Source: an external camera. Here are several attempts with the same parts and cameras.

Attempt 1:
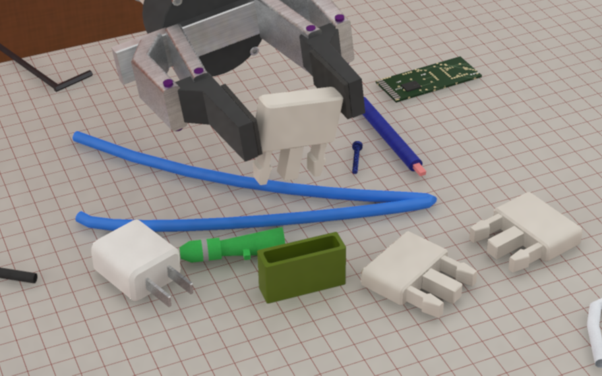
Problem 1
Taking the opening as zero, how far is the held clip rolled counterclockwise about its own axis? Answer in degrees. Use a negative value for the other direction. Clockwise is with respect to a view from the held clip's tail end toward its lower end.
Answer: 7

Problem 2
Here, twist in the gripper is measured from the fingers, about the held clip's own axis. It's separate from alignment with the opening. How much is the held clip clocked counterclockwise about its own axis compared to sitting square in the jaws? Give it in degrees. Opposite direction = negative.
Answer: 0

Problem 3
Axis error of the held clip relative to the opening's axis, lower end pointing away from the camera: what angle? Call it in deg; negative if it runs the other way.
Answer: -4

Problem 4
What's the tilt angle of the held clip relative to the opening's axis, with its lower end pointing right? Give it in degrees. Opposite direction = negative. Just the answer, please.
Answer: -10

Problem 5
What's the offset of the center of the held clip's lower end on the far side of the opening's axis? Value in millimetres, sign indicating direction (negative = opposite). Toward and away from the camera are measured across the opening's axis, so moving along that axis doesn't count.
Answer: 12.2

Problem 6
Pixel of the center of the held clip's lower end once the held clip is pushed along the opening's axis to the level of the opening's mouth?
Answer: [288, 232]

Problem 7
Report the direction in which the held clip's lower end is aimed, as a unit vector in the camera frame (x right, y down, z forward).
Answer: [-0.15, 0.83, 0.54]

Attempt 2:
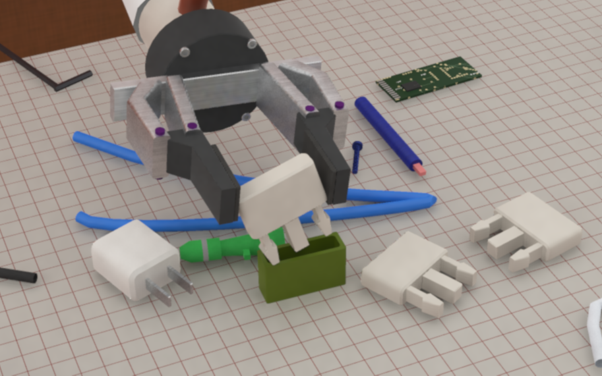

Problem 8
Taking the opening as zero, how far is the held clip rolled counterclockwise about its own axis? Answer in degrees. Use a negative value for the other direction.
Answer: 5

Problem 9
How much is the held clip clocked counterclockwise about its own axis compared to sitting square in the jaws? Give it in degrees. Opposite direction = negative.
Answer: 1

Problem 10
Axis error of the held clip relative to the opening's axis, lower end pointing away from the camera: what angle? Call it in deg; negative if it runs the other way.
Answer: 2

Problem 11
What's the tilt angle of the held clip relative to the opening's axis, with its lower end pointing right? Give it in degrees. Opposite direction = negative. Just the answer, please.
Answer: 16

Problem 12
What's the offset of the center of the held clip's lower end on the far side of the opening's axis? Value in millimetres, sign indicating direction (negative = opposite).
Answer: -2.3

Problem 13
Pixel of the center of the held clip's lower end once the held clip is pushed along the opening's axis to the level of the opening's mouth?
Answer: [299, 252]

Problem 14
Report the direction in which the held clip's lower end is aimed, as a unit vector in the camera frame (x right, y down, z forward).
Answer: [0.30, 0.74, 0.60]

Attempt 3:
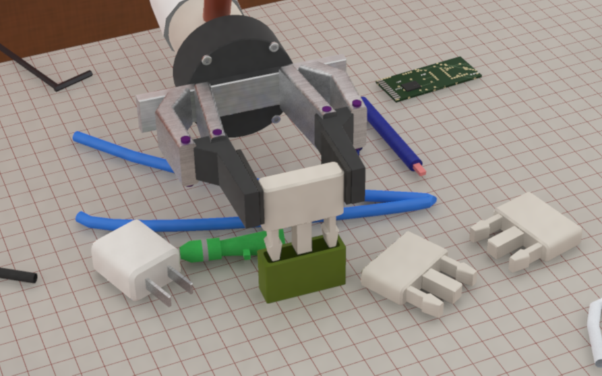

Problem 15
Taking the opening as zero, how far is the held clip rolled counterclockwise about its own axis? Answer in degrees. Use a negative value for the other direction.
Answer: 0

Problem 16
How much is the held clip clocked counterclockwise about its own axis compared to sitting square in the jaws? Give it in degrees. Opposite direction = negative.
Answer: 0

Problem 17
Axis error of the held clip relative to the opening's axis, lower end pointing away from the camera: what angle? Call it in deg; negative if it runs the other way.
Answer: 0

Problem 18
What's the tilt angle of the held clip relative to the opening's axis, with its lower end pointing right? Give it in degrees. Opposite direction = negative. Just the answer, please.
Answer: 0

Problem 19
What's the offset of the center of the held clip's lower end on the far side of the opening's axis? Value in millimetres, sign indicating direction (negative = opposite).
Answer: 0.0

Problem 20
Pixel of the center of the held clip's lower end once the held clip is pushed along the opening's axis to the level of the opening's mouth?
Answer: [301, 249]

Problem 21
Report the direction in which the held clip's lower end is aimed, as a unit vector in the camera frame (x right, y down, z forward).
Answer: [0.02, 0.80, 0.60]

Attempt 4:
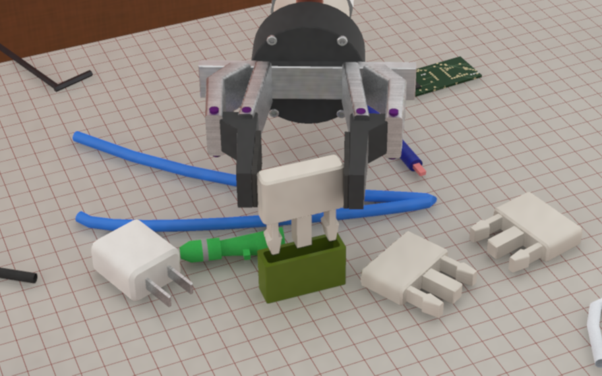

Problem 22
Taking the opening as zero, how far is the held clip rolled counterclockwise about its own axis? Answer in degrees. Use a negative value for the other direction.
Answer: 0

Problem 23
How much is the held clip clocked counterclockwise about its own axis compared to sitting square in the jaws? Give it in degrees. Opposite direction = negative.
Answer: 22

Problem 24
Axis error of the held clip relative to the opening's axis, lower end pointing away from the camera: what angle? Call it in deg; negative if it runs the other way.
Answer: 0

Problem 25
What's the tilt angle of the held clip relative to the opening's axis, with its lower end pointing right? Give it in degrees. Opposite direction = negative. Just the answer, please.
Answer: 0

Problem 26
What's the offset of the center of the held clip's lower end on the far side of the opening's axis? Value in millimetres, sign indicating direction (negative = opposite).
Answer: -0.1

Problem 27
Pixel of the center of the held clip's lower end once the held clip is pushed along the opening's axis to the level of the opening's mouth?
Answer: [301, 249]

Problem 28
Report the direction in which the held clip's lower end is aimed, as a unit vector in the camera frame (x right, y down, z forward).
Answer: [0.02, 0.80, 0.60]

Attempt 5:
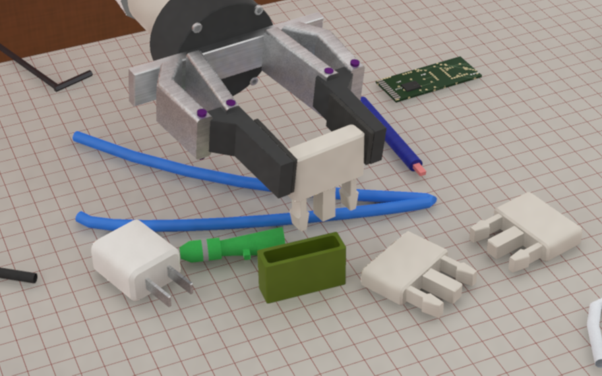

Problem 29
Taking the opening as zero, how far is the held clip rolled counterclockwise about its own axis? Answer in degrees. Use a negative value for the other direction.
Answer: 14

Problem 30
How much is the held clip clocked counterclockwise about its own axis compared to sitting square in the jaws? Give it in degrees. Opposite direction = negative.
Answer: 0

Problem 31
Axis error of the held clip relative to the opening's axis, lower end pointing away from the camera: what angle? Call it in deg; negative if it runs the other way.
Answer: 0

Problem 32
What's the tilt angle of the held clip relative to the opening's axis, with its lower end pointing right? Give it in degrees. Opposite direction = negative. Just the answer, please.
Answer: 0

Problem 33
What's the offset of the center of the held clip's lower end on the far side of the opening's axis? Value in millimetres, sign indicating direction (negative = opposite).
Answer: 13.0

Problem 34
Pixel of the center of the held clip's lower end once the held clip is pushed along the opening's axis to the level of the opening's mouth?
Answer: [324, 230]

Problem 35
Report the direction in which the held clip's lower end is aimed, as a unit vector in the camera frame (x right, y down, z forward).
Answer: [0.01, 0.80, 0.60]

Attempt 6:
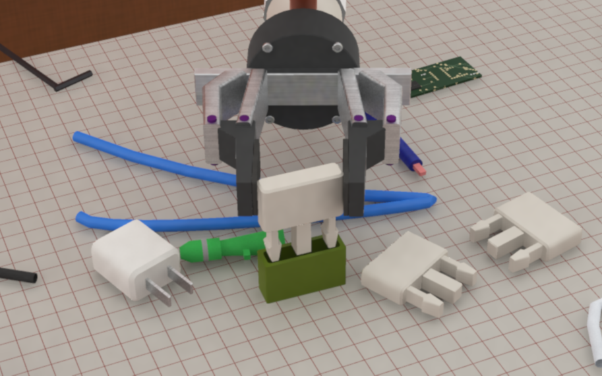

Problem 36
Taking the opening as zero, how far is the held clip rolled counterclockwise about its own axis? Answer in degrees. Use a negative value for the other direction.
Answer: 0

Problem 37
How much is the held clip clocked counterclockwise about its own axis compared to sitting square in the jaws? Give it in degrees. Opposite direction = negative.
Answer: 20

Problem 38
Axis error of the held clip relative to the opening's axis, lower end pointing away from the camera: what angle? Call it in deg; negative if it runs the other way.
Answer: 0

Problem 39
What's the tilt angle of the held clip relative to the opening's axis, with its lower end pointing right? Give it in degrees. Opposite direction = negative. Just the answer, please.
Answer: 0

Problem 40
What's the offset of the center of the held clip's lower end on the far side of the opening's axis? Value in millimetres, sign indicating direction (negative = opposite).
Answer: -0.1

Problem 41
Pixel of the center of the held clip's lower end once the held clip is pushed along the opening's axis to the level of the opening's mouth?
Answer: [301, 249]

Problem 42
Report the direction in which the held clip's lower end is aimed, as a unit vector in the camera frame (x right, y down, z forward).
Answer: [0.01, 0.79, 0.61]

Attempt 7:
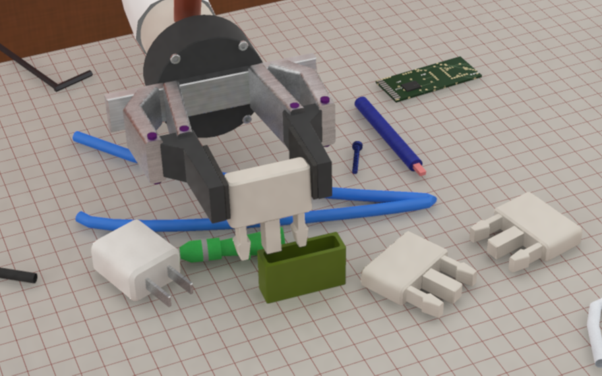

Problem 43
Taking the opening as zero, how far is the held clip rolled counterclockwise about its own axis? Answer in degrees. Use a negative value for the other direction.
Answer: 0

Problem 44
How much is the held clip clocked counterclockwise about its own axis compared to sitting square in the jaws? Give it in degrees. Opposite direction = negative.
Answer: 0

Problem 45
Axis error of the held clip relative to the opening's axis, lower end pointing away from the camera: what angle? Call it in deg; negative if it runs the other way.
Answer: -5

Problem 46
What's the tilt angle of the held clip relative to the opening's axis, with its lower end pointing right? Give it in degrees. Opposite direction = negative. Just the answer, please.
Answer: 2

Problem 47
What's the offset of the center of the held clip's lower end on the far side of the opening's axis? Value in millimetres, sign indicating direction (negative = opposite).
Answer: -3.4

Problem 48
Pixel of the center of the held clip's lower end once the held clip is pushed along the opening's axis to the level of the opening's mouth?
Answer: [271, 254]

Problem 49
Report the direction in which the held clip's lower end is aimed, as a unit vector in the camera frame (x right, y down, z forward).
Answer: [0.05, 0.85, 0.53]

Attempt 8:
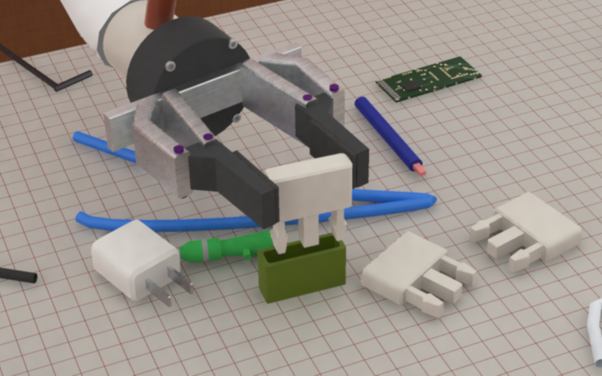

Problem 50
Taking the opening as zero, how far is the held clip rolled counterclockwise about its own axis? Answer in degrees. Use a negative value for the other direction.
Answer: -1

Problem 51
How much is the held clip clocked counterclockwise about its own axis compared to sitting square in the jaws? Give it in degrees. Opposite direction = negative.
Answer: -17

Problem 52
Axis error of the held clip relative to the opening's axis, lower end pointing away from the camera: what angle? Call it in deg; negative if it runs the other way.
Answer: 0

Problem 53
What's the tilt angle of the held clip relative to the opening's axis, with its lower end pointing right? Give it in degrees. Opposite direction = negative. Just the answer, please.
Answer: 0

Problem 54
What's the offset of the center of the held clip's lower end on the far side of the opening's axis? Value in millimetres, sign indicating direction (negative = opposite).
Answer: -8.1

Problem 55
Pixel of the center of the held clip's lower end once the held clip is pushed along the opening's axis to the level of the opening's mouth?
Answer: [308, 260]

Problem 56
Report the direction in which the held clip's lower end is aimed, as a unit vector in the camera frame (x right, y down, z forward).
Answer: [0.02, 0.80, 0.60]
